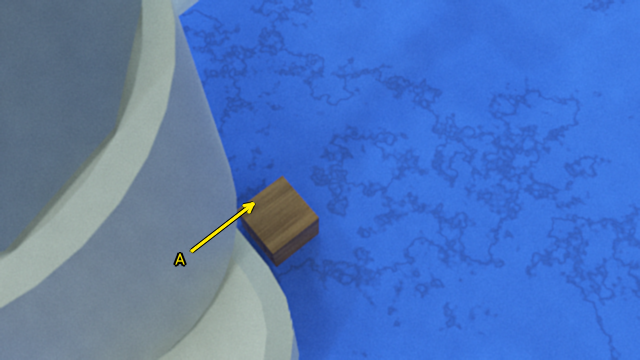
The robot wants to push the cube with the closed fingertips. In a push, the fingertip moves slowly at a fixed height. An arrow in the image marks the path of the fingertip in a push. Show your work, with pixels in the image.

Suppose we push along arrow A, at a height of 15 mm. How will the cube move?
Center of mass: [279, 222]
Path: [191, 250] to [252, 203]
Looking along the push, its line passes 10 mm left of the center of mass.
Pushing on the left turns it clockwise.
Answer: It slides, and turns clockwise by about 30° (seen from above).
